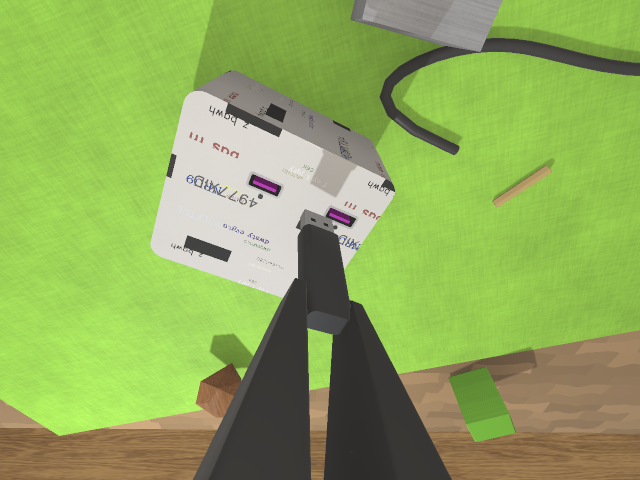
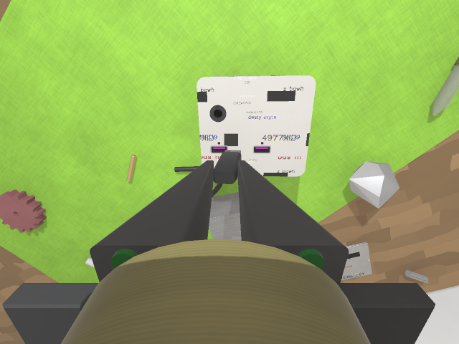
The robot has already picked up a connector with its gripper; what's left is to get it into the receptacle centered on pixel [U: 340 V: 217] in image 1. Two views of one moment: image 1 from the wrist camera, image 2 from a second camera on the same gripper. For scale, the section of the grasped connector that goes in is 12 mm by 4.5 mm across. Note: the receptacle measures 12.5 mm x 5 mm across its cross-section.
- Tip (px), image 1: (316, 218)
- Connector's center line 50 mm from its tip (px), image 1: (326, 322)
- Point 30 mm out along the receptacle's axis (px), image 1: (346, 261)
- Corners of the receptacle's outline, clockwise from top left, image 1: (330, 207), (356, 218), (350, 227), (324, 216)
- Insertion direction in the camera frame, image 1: [-0.01, -0.56, 0.83]
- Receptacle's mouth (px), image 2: (219, 149)
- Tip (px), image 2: (233, 152)
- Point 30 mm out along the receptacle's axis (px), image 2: (215, 162)
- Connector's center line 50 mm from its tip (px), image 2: (224, 177)
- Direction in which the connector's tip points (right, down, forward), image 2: [0.12, -0.36, 0.93]
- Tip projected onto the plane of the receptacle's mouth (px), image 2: (233, 149)
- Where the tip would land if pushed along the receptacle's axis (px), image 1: (316, 207)
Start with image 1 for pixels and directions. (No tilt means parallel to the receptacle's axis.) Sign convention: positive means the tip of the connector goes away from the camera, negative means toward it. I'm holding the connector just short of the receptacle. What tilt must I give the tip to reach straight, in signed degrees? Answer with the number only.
4
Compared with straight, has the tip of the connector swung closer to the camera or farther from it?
closer
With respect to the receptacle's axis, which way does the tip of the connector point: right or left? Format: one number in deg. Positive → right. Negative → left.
-3
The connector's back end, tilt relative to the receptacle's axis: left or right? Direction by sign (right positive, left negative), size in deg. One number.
3
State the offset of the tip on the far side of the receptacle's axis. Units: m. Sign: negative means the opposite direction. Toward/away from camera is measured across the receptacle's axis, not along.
-0.006
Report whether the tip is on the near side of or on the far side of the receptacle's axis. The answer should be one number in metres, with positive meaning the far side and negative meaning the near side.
-0.006
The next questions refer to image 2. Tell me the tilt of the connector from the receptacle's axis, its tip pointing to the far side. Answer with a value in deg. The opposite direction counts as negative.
1
